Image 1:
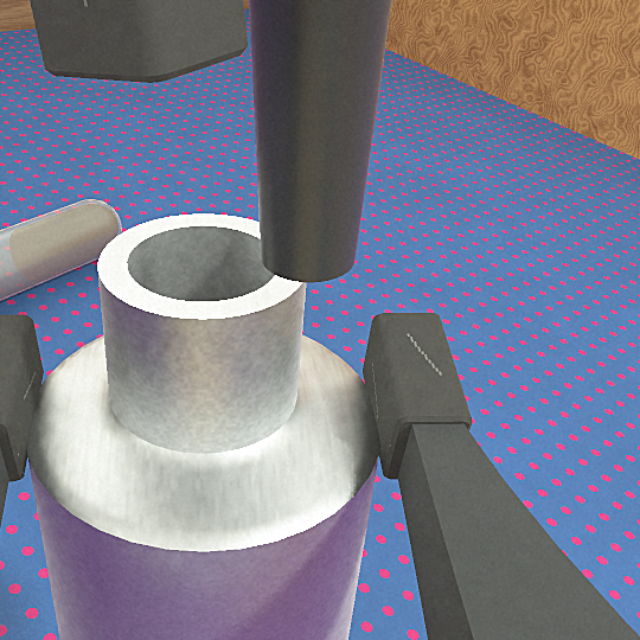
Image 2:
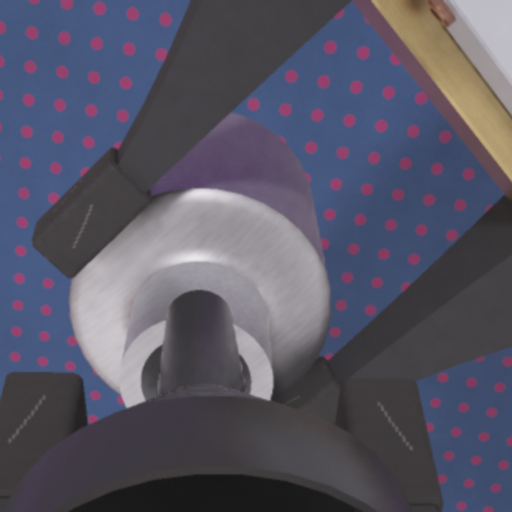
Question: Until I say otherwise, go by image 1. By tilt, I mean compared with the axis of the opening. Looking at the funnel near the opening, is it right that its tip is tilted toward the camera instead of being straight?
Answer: No
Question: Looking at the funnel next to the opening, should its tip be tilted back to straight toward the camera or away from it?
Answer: Its tip should be tilted back toward the camera.
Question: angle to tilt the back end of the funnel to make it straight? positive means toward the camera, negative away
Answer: -2°
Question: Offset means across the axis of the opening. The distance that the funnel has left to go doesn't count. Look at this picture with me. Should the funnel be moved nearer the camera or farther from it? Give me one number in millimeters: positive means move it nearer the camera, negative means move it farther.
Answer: -10.5 mm
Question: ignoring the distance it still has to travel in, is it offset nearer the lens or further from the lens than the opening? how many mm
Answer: nearer the lens, 10.5 mm
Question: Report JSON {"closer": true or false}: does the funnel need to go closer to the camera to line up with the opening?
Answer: {"closer": false}
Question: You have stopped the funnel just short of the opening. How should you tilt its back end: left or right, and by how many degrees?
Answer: Right, 2°
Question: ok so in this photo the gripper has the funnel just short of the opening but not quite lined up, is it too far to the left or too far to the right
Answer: too far to the right
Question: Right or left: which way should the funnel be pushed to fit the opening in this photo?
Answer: It should be pushed to the left.
